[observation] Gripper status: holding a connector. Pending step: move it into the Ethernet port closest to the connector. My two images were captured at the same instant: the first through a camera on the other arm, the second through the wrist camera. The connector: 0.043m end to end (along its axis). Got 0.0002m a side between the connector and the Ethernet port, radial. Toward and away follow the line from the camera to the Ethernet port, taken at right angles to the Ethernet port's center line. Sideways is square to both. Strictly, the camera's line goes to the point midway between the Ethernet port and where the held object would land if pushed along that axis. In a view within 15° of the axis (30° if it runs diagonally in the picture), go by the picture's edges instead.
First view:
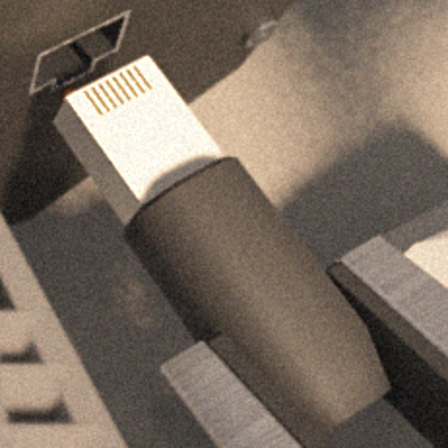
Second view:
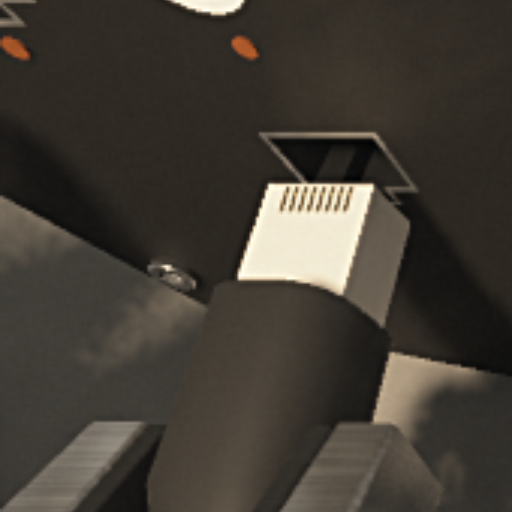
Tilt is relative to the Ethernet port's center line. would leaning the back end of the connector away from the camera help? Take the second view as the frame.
no
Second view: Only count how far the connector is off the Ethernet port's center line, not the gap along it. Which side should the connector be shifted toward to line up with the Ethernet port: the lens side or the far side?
the lens side
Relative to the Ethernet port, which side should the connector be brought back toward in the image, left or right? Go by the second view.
Left
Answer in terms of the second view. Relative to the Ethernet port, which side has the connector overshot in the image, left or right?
Right
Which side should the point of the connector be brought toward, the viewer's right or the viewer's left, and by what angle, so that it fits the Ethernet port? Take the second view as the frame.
The viewer's right, 6°
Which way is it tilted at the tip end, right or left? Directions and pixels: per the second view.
left
